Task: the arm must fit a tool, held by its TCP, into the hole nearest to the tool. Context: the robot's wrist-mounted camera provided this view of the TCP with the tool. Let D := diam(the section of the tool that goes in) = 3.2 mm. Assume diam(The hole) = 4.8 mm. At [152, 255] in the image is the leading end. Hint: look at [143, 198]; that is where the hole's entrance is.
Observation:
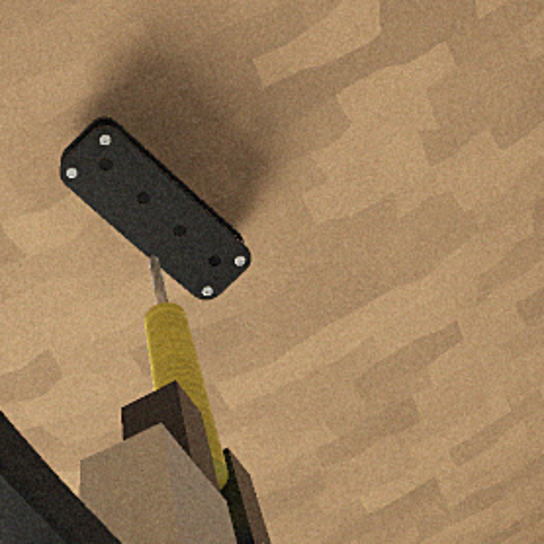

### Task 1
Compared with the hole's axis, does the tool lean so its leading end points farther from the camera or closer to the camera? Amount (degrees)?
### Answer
0 deg
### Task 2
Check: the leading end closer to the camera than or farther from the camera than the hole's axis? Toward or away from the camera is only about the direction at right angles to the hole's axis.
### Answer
Closer
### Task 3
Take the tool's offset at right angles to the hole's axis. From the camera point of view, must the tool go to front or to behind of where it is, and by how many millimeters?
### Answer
To behind, 3.5 mm
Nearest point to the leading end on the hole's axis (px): [158, 264]
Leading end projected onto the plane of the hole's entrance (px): [139, 190]
